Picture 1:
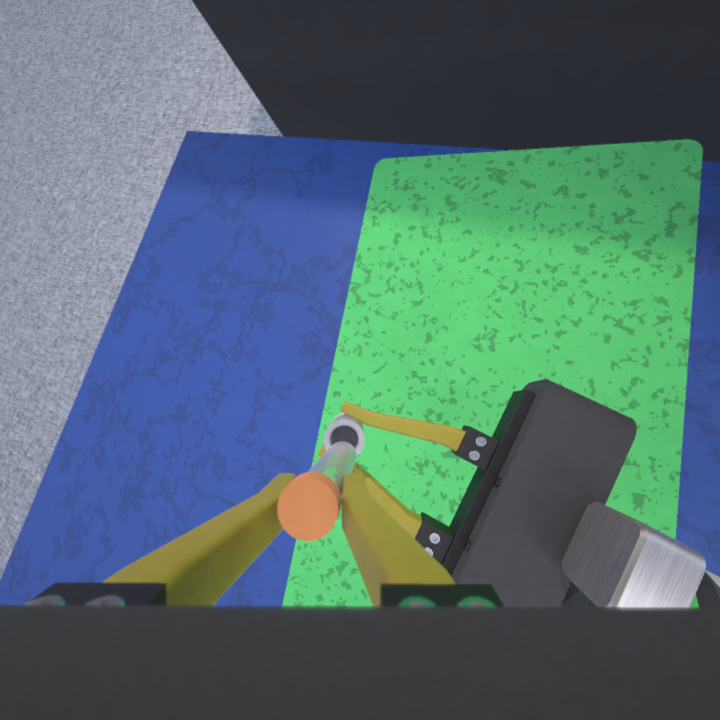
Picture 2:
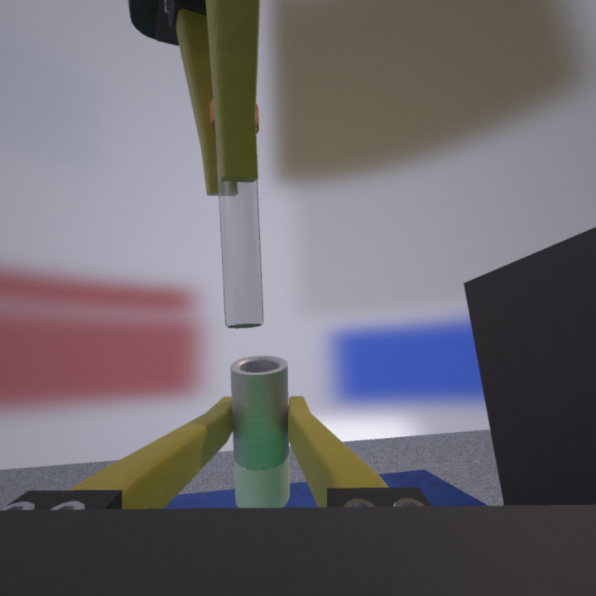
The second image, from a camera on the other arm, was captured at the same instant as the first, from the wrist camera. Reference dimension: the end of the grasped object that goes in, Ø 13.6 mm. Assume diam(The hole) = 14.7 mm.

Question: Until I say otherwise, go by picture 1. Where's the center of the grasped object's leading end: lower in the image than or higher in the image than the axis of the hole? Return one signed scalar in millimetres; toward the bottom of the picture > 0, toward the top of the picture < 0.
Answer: 5
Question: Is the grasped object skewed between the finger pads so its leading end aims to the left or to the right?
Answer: right
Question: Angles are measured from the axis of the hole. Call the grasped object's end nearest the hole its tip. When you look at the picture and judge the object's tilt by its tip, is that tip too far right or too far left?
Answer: The tip is too far right.
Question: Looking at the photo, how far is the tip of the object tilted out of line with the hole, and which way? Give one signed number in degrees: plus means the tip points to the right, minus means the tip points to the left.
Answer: 4°
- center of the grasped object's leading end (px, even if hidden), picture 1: [342, 455]
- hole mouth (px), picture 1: [344, 440]
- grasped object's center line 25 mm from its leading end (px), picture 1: [334, 467]
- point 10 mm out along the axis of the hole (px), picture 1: [343, 443]
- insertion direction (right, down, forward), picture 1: [0.00, 0.07, 1.00]
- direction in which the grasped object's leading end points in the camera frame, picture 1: [0.07, 0.08, 0.99]
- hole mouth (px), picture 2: [259, 364]
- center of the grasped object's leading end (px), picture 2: [244, 325]
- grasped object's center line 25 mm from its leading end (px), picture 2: [241, 254]
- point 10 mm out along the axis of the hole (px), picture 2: [258, 337]
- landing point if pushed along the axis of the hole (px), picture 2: [246, 366]
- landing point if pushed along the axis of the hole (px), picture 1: [343, 449]
